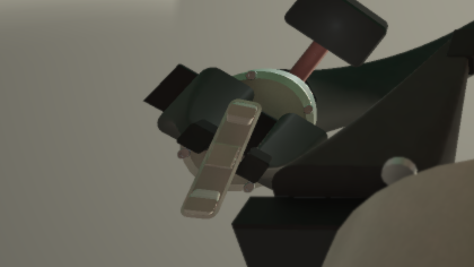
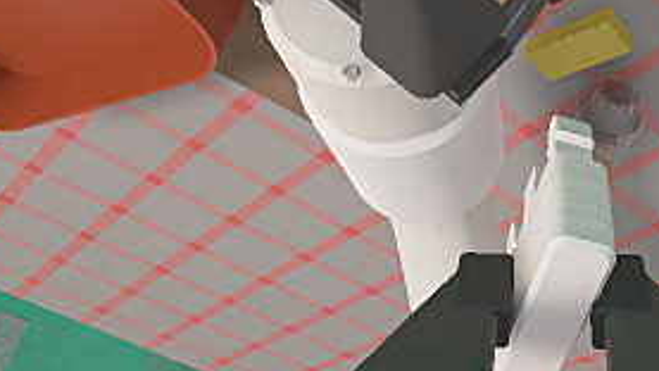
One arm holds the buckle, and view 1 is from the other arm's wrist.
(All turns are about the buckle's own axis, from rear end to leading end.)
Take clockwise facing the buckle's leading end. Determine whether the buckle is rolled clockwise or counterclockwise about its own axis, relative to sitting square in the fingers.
counterclockwise
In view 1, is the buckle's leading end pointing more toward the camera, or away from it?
toward
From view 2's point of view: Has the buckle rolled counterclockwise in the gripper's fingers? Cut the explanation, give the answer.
no
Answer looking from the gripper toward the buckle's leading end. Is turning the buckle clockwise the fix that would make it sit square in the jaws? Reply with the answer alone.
no
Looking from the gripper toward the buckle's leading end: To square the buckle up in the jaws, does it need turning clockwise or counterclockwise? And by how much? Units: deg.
counterclockwise, 18°
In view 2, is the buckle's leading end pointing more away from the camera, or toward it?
away
